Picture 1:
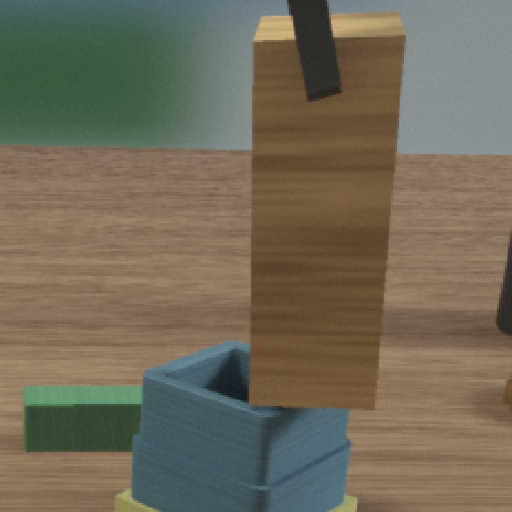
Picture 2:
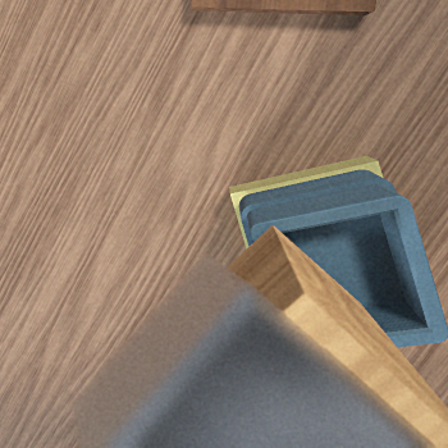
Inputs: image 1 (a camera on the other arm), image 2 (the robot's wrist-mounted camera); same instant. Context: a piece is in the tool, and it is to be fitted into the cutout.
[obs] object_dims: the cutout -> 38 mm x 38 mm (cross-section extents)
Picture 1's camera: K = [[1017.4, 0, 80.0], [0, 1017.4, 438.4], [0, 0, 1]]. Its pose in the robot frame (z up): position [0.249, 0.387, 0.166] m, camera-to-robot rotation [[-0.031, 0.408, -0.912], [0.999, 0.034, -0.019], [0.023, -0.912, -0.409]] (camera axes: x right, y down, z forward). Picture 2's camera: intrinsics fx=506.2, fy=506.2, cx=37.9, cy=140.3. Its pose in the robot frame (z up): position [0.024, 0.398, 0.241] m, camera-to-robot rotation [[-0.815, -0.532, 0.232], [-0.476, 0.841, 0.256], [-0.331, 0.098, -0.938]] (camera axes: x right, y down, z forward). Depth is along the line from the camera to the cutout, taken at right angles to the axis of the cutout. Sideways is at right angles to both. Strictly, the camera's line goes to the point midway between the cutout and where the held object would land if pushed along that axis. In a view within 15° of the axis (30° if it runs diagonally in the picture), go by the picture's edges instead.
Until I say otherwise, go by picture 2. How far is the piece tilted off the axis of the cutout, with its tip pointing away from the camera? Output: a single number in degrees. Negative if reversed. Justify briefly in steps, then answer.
If it were straight, the piece would be seen about 22° from end-on
It's seen about 14° from end-on
Its back end leans 22 - 14 = 8° nearer to the camera, so its tip points further from the camera
So: 8

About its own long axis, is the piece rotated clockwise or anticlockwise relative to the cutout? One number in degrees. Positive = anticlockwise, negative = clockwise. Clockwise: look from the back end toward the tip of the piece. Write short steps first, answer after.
Across its tip, its midline runs from (239, 330) to (314, 262)
Matched to the cutout, that would run from (223, 305) to (332, 288)
So it's rolled about 32° anticlockwise
So: 32

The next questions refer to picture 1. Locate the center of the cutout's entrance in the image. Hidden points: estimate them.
(248, 374)

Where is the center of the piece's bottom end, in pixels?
(311, 379)

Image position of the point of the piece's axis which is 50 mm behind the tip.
(319, 211)

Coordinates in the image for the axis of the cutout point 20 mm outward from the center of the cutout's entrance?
(255, 310)

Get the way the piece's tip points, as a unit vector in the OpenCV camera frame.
[0.07, 0.86, 0.51]

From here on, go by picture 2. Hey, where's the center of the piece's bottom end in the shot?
(276, 297)

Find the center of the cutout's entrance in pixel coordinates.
(344, 281)

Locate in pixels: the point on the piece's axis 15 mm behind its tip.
(279, 309)

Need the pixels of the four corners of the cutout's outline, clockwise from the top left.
(266, 236), (394, 212), (429, 329), (298, 344)

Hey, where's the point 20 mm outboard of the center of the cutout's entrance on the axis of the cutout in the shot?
(361, 305)

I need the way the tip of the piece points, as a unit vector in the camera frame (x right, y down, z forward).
[0.38, 0.04, 0.93]

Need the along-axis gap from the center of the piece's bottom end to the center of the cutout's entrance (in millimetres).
4.4 mm

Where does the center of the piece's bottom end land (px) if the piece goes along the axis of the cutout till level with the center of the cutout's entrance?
(274, 292)

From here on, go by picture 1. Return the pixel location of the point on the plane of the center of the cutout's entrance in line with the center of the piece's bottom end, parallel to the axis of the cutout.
(310, 393)

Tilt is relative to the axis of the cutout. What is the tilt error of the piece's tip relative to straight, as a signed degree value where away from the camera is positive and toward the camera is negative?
+7°

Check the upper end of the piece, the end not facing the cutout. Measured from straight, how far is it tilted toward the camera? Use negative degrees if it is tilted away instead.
7°
